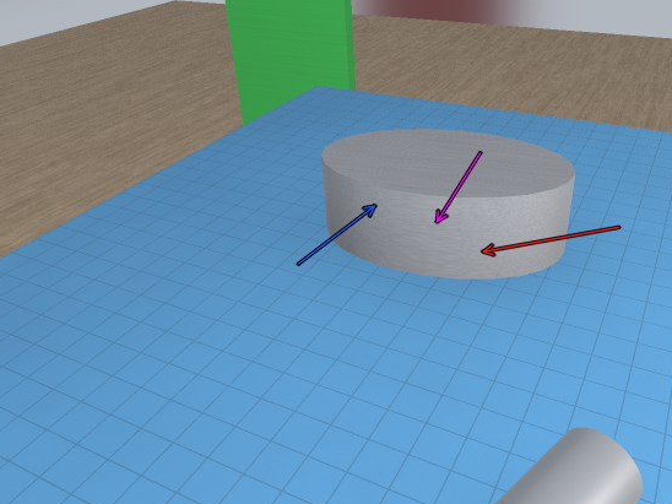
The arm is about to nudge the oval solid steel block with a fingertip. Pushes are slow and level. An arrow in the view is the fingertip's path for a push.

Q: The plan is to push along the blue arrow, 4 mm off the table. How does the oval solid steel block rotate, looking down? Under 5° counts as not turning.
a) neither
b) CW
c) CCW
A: b
